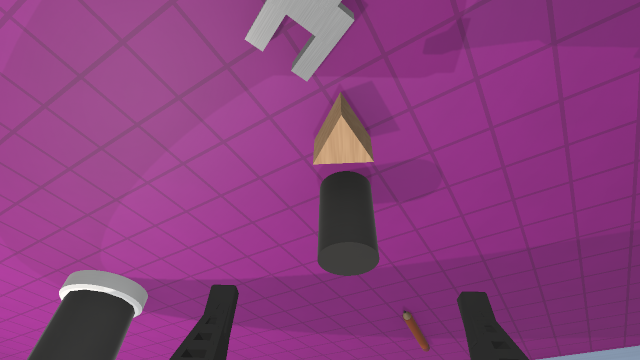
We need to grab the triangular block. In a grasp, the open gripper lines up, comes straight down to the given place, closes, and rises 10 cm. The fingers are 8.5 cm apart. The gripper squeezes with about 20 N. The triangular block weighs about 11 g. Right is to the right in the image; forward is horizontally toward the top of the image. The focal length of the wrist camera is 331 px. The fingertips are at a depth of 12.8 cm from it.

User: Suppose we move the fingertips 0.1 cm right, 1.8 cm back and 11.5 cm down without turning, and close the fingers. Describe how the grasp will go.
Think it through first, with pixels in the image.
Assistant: Open fingertips: [278, 142] and [405, 145]
Their height above the table: 1.1 cm
Way in: clear.
The fingers overlap it by 1.5 cm from their tips.
Width at the pads: 3.8 cm
Once gripped, the pads press on it about 10° from head-on.
Weight: about 11 g
Center of mass: [342, 135], 0.8 cm horizontally from the middle of where it's gripped
The pads can hold that.
Answer: It's held firmly, and lifts cleanly.
